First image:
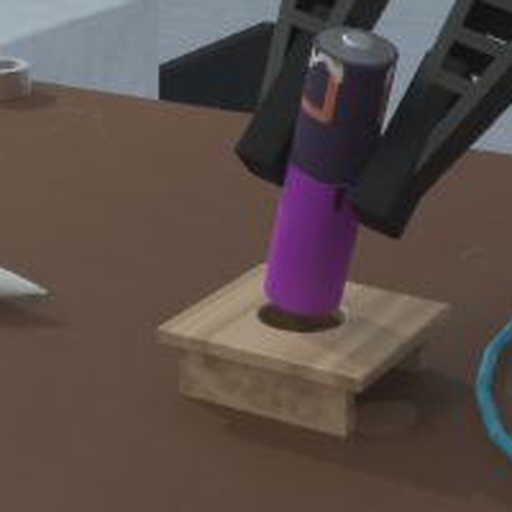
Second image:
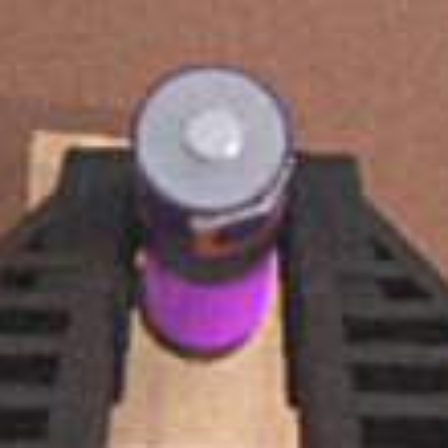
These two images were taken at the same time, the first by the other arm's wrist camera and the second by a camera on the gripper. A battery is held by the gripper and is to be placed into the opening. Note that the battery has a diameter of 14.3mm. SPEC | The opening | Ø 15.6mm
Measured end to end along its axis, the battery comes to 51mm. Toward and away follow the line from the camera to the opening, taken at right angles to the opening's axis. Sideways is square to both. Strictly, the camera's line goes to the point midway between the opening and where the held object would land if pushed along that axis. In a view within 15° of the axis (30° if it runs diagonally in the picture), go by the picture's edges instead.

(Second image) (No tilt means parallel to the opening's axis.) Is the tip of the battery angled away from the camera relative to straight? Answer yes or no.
yes

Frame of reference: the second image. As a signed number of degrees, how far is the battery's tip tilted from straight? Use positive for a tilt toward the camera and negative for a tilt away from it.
-8°

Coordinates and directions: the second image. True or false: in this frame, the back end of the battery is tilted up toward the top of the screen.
True

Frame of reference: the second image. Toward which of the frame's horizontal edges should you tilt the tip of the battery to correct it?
Toward the top edge
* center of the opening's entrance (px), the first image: [302, 314]
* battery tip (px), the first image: [302, 292]
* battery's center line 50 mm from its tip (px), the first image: [357, 45]
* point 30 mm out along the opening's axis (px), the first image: [306, 153]
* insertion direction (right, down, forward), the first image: [-0.03, 0.97, 0.25]
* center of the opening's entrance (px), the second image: [198, 295]
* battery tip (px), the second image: [207, 288]
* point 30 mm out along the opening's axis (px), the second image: [269, 256]
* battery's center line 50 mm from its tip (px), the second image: [211, 137]
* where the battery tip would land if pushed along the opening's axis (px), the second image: [198, 292]
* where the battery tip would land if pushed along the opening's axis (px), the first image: [301, 314]
